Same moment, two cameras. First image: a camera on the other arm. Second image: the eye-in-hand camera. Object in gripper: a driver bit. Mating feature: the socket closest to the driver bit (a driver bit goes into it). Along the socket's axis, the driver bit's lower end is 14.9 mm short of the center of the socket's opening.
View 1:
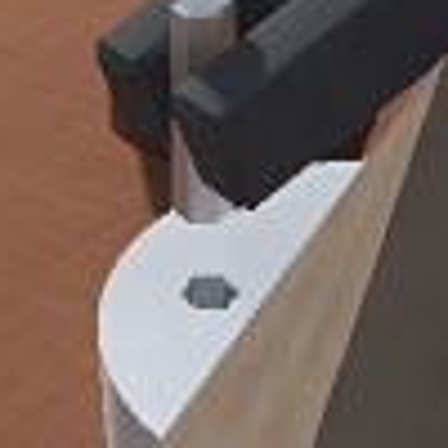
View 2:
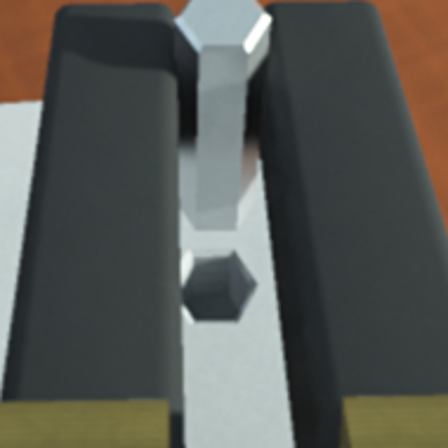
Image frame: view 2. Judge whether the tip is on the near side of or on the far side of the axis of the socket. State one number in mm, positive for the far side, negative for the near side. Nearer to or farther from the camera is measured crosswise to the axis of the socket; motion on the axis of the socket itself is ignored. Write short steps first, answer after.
View 2: tip at [214, 201], socket at [212, 285]
View 1: tip at [202, 212], socket at [210, 292]
Let g be the gap along the axis, d the offset away from view 2's camera, and s the offset to the right in view 2
s ≈ -0.2 mm
In view 2 it looks 8.2 mm out along the axis: 0.45 g + 0.89 d = 8.2
In view 1 it looks 11.5 mm out along the axis: 0.81 g - 0.3 d + 0.51 s = 11.5
Solving: g = 14.9 mm, d = 1.7 mm
So: 1.7
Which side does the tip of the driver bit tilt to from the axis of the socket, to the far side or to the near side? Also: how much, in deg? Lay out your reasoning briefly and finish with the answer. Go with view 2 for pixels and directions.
Tip at [214, 201]
30 mm back along its center line: [222, 20]
If it were straight, that would be at [222, 20]
The difference has a component of 0.0 px to the far side
At about 9.16 px/mm, that's 0.0 / 9.16 = 0.0 mm
Its tail end leans asin(0.0 / 30) = 0° that way
So: 0 degrees
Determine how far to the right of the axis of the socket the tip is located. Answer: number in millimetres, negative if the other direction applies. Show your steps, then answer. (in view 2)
Tip at [214, 201], socket at [212, 285]
Gap along the axis ≈ 14.9 mm
Pushed straight in, it lands at [212, 271]
Its miss has a component of 1.5 px left
Scale that way ≈ 9.06 px/mm
Offset = 1.5 / 9.06 = 0.2 mm
So: -0.2
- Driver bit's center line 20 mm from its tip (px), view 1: [202, 81]
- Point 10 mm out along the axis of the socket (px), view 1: [211, 237]
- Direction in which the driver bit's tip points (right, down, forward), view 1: [0.07, 0.71, 0.70]
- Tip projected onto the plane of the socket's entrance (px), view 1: [202, 296]
